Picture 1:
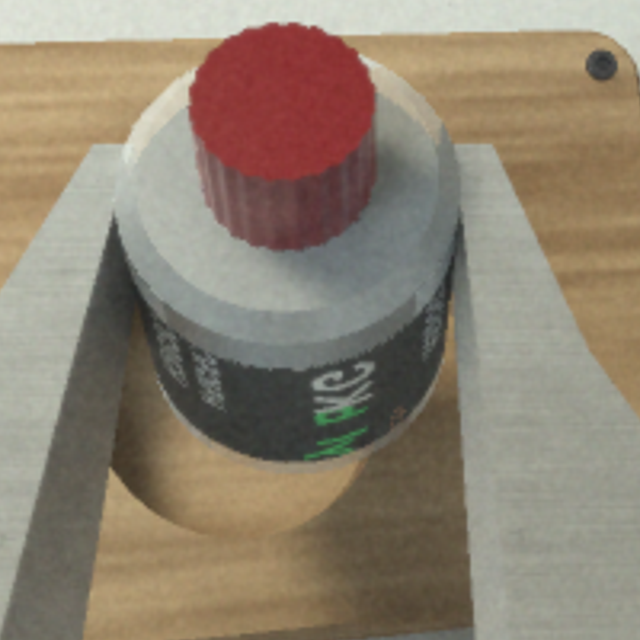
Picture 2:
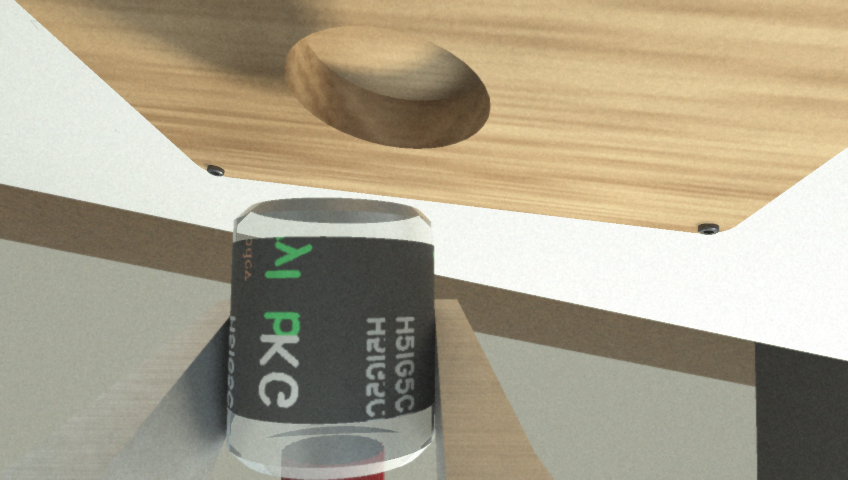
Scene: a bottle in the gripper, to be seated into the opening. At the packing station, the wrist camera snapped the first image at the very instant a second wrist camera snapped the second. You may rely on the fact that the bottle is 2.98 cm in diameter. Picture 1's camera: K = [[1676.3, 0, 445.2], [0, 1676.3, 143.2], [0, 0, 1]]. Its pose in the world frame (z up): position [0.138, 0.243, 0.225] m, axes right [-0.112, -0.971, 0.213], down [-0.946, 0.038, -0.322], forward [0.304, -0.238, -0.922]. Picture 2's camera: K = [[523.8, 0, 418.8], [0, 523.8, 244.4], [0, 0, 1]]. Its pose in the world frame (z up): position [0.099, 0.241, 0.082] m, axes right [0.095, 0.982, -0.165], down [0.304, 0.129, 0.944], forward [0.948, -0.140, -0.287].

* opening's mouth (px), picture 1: (240, 388)
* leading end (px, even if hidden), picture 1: (300, 342)
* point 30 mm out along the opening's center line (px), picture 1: (271, 330)
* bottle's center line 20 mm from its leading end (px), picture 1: (293, 254)
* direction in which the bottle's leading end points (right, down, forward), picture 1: [-0.04, 0.51, 0.86]
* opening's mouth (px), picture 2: (387, 98)
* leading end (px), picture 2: (337, 212)
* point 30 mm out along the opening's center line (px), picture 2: (349, 276)
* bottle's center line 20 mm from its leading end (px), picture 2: (335, 345)
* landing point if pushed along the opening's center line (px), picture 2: (362, 98)
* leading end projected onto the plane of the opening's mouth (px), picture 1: (276, 380)

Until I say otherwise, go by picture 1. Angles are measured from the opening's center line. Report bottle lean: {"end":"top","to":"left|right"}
{"end":"top","to":"left"}

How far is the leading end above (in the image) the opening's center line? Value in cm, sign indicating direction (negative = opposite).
0.11

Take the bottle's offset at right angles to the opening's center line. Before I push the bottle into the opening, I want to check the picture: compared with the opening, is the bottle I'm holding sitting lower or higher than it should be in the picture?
higher

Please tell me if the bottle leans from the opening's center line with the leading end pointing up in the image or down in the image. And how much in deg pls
12° down

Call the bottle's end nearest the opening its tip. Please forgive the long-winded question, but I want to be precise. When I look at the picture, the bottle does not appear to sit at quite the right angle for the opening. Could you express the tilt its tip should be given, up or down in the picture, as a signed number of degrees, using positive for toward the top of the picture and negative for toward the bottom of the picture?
+12°

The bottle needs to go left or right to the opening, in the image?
Left

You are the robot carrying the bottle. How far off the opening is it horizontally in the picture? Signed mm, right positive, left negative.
+4.1 mm

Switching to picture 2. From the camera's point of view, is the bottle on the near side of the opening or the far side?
The far side.

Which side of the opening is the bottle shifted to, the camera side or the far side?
The far side, 1.9 mm.

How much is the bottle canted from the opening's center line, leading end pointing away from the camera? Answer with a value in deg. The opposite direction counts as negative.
-10

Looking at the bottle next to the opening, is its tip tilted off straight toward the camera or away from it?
Its tip is tilted off toward the camera.

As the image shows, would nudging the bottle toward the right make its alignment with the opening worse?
No
